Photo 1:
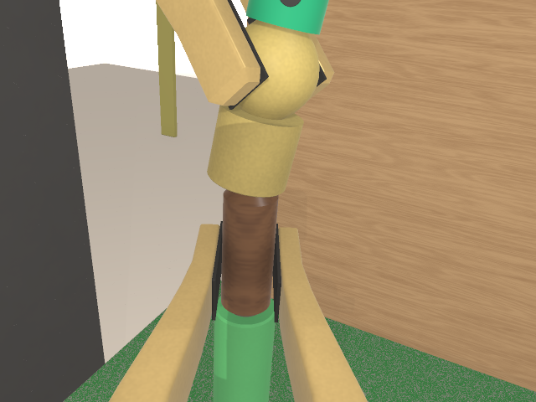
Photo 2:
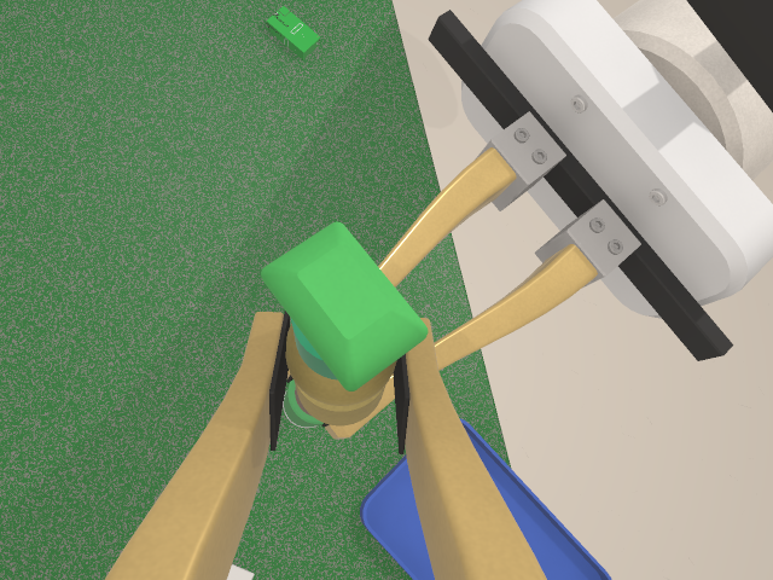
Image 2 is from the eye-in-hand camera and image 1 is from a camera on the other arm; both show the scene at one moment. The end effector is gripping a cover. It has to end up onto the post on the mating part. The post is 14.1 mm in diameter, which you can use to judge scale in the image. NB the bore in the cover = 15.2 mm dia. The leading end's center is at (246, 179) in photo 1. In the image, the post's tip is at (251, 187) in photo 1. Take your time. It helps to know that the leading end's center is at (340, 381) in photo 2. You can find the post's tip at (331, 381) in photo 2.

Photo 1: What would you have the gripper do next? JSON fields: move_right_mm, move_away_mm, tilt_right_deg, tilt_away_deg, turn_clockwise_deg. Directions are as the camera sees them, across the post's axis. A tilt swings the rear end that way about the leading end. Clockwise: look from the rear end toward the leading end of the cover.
{"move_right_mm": 1.3, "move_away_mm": 1.3, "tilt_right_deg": -10, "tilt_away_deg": 1, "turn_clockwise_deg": 0}
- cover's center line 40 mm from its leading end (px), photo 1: (286, 7)
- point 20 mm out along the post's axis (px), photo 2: (340, 373)
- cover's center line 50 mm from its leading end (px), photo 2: (343, 308)
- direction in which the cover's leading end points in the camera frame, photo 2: [-0.08, 0.36, 0.93]
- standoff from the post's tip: 3 mm
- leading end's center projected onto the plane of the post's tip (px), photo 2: (339, 382)
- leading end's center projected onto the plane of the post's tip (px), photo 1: (246, 189)
